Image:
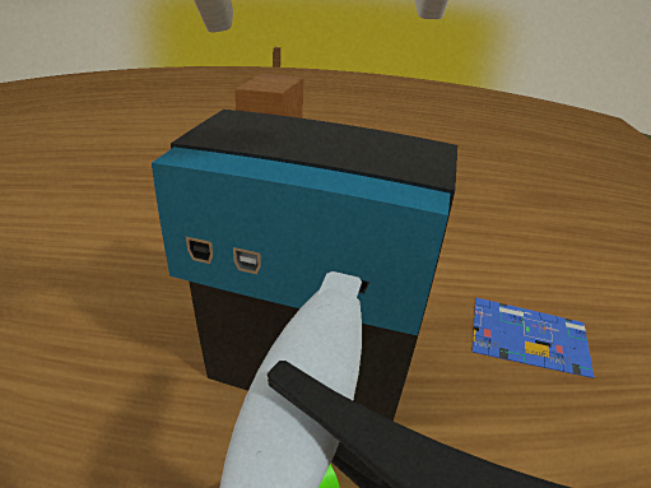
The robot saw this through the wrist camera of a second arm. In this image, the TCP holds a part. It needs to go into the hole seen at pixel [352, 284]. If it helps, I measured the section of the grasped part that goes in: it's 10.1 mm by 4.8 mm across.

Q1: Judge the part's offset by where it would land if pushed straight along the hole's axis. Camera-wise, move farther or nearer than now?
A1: Farther
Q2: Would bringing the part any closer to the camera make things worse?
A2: Yes
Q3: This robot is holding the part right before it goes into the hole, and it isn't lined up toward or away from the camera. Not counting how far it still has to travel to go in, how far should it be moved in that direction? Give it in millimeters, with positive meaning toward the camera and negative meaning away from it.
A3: -16.7 mm
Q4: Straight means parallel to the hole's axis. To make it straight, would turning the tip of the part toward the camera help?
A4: No
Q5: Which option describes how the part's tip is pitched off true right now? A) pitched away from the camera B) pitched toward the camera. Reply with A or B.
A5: B
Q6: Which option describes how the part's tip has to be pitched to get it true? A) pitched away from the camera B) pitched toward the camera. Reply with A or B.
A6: A
